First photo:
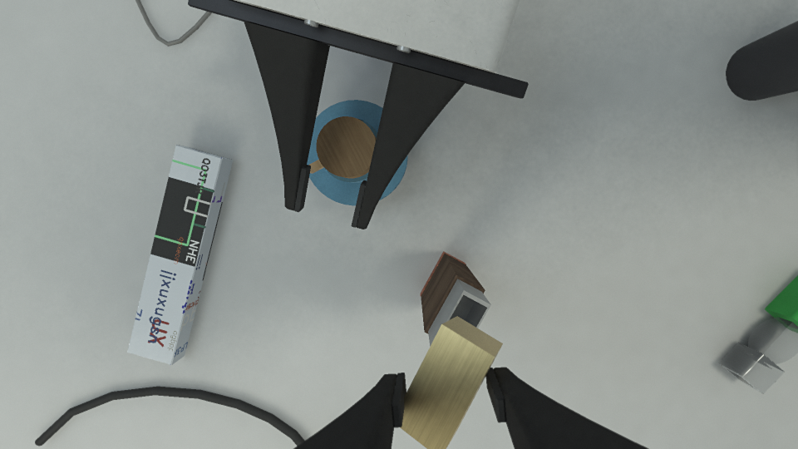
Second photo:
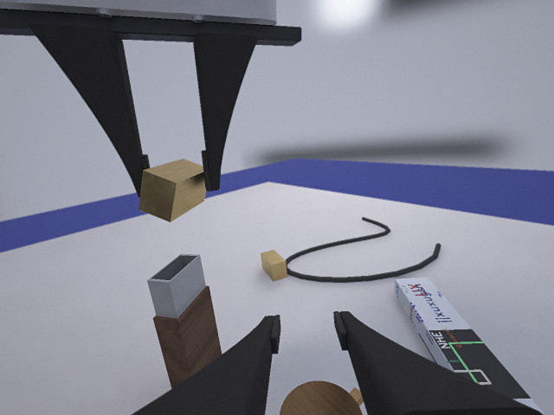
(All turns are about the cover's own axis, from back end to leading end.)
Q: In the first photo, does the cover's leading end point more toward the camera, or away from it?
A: away
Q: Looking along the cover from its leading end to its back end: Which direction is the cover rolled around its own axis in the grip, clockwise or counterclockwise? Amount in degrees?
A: counterclockwise, 33 degrees
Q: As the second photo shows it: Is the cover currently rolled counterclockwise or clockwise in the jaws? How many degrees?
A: clockwise, 33 degrees
